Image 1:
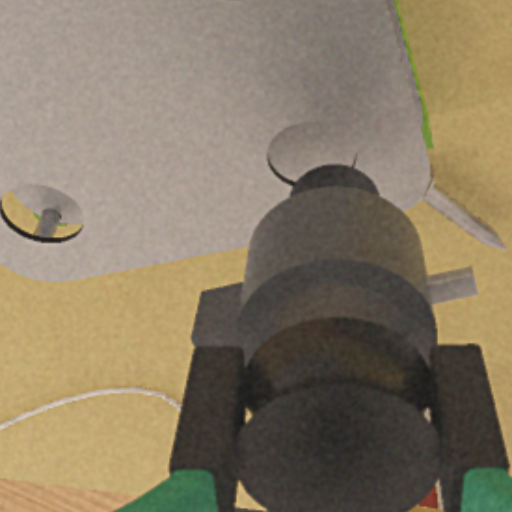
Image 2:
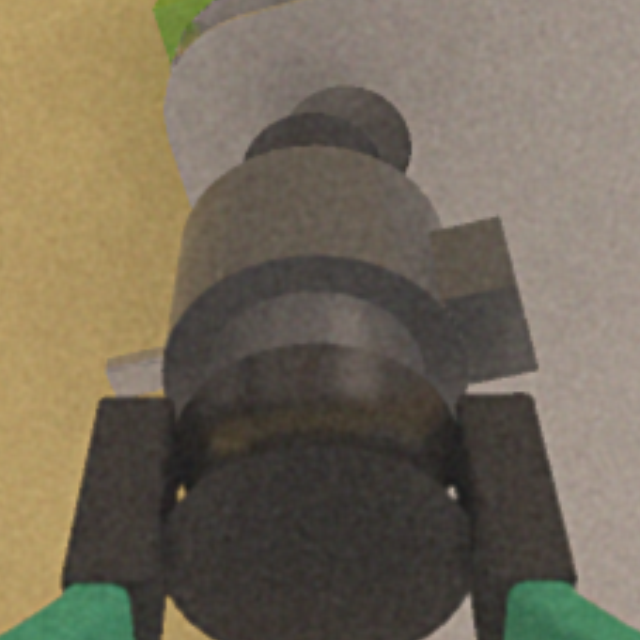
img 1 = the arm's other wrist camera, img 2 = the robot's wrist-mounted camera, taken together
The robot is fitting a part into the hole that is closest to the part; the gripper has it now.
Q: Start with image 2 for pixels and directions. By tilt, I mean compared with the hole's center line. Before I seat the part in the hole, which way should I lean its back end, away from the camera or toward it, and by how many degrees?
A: Toward the camera, by 11 degrees.

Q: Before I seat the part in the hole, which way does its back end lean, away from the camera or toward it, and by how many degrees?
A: Away from the camera, by 11 degrees.

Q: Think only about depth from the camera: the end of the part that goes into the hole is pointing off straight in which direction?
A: Toward the camera

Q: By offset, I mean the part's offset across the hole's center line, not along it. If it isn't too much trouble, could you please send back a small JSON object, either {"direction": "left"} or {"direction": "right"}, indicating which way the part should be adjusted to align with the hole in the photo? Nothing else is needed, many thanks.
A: {"direction": "right"}

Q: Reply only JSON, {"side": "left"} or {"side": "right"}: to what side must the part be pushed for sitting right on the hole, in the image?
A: {"side": "right"}

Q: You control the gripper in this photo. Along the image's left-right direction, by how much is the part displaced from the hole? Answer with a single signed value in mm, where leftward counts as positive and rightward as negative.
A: +4.7 mm

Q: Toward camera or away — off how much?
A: 1.9 mm toward the camera.

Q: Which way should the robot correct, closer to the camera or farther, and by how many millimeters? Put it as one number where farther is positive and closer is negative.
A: +1.9 mm

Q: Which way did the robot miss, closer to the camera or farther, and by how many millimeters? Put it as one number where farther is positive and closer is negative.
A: -1.9 mm
